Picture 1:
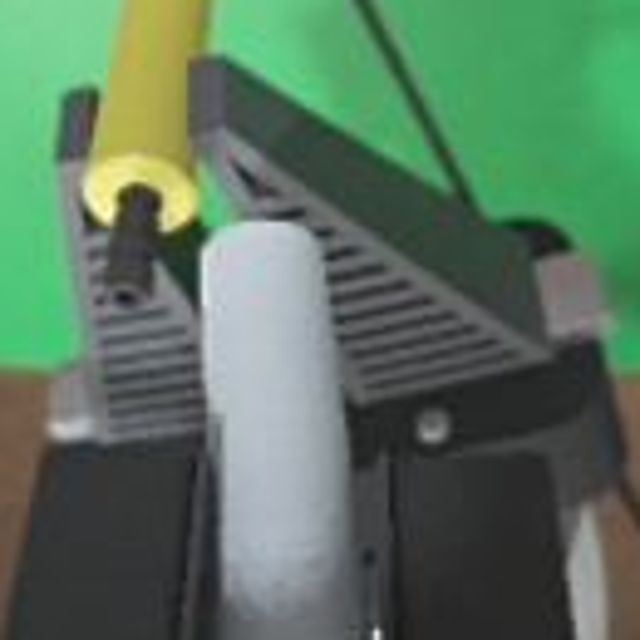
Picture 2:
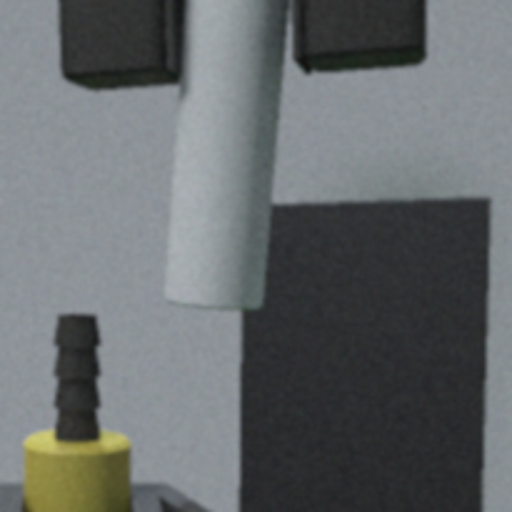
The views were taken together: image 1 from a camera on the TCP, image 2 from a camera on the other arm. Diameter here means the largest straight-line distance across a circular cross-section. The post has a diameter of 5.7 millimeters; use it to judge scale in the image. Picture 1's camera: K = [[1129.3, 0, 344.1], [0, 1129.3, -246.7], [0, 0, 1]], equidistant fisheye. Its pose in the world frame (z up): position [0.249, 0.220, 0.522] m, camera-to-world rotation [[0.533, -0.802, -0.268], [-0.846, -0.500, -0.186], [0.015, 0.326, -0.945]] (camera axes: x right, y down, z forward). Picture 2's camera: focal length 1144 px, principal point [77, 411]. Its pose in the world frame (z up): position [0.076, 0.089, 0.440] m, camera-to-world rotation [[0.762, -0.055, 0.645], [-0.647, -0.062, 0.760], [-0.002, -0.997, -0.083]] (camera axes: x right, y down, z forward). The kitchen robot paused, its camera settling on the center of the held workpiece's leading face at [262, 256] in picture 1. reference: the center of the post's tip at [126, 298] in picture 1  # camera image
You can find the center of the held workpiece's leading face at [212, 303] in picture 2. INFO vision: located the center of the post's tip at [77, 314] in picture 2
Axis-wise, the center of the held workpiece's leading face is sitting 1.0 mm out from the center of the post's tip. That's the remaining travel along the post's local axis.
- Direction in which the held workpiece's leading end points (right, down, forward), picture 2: [-0.06, 0.97, 0.22]
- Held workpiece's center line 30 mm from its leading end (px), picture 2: [234, 40]

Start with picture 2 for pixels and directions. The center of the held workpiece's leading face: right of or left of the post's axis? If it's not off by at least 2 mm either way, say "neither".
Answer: Right
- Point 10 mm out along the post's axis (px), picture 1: [117, 375]
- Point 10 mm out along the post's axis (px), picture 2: [77, 227]
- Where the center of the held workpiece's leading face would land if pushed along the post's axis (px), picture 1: [262, 248]

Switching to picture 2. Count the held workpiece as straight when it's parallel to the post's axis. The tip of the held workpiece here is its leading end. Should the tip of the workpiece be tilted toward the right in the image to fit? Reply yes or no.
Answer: yes

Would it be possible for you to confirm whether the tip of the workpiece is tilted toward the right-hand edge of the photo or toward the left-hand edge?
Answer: It is tilted toward the left-hand edge.

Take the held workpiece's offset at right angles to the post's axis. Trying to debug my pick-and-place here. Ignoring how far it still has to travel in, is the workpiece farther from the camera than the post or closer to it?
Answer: Farther
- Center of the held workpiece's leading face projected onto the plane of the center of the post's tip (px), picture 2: [212, 312]

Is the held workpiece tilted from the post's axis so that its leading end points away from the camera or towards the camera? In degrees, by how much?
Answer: Away, 2 deg
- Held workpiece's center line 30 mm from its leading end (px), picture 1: [285, 529]
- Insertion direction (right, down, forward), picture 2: [0.00, 0.98, 0.17]

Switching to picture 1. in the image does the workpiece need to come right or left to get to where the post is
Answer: left

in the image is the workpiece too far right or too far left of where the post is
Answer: too far right
